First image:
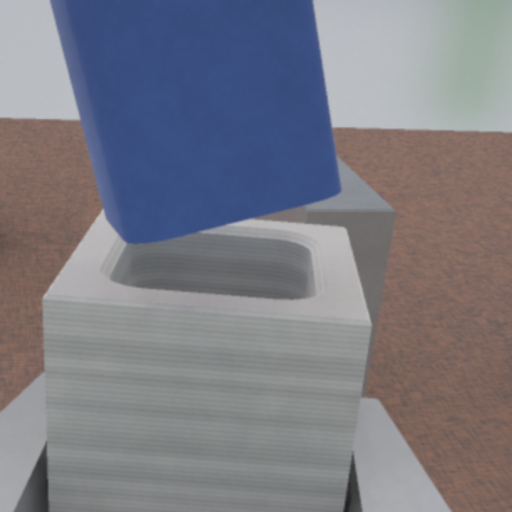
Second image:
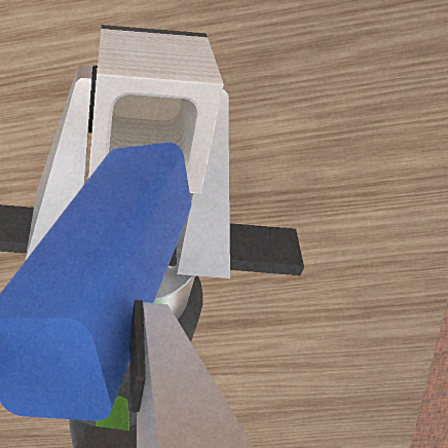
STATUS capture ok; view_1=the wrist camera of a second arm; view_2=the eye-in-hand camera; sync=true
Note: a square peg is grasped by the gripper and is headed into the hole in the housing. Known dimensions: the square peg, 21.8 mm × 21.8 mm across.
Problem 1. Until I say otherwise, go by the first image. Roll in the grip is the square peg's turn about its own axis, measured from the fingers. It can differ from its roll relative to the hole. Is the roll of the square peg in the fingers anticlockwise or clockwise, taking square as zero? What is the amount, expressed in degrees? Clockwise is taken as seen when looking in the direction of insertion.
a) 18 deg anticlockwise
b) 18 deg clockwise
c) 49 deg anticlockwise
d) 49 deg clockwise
a
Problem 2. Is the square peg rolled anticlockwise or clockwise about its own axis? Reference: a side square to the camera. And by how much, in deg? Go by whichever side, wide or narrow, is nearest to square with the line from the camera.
12 deg anticlockwise
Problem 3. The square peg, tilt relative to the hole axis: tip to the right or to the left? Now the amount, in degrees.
15 deg right
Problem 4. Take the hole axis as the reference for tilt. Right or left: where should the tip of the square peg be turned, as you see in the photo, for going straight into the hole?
left
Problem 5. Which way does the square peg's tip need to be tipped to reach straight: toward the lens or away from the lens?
Away from the lens, by 5°.
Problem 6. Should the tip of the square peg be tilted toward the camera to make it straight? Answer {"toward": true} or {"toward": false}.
{"toward": false}
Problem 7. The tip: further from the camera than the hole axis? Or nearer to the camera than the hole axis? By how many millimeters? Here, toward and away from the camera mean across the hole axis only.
9 mm nearer
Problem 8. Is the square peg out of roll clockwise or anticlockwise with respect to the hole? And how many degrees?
18 deg anticlockwise
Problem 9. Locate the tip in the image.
(216, 204)
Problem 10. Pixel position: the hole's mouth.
(217, 255)
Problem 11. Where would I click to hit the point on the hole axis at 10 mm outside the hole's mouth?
(223, 171)
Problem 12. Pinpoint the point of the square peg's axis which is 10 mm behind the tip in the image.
(196, 105)
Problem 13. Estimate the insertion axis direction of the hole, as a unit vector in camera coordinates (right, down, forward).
[-0.08, 0.90, 0.43]
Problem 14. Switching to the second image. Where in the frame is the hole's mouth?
(151, 137)
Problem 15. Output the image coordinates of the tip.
(148, 183)
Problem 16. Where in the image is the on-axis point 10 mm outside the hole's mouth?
(153, 154)
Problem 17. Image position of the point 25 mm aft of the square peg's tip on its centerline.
(125, 224)
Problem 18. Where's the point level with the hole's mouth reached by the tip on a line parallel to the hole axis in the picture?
(147, 167)
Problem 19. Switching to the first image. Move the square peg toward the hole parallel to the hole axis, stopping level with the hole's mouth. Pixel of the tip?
(212, 283)
